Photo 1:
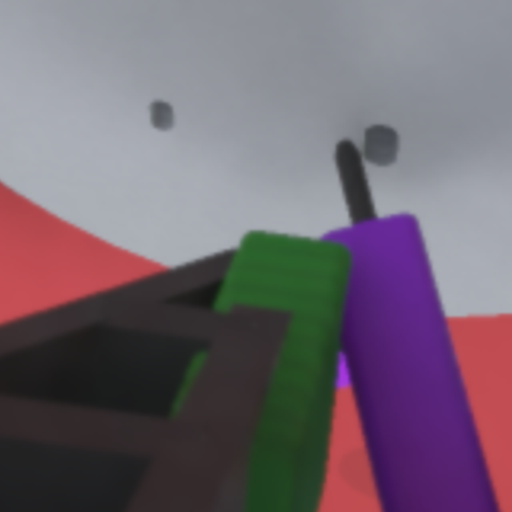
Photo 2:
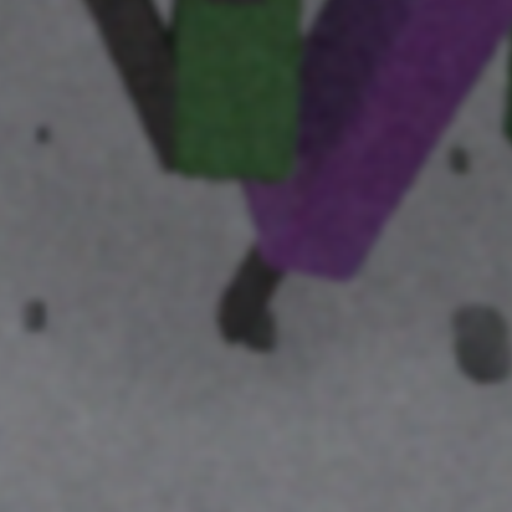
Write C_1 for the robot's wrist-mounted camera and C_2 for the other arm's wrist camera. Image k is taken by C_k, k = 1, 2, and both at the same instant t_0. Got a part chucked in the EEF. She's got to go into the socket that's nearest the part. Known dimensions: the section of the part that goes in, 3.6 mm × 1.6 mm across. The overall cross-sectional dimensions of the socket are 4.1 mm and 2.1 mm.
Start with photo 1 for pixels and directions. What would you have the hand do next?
Swing the part's rear end 19 degrees left and 4 degrees to the far side, pivoting on its tip. Roll it 11 degrees clockwise, as seen from its rear end. Move the part 2.1 mm right and 0.8 mm to the near side. Then guide it straight in.

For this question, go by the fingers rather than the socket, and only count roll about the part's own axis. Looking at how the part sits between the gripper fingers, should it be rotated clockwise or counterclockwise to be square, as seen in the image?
Clockwise

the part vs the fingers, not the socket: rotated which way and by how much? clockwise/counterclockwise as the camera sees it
counterclockwise, 11°
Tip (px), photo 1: (346, 151)
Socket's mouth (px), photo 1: (380, 145)
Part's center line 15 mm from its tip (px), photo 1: (396, 344)
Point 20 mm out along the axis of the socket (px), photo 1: (334, 420)
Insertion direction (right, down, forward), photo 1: [0.08, -0.81, 0.58]
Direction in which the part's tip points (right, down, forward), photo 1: [-0.25, -0.78, 0.57]
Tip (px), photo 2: (226, 330)
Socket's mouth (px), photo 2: (260, 329)
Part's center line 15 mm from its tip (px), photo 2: (334, 149)
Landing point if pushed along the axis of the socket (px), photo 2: (225, 334)
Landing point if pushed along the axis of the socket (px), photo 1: (346, 147)
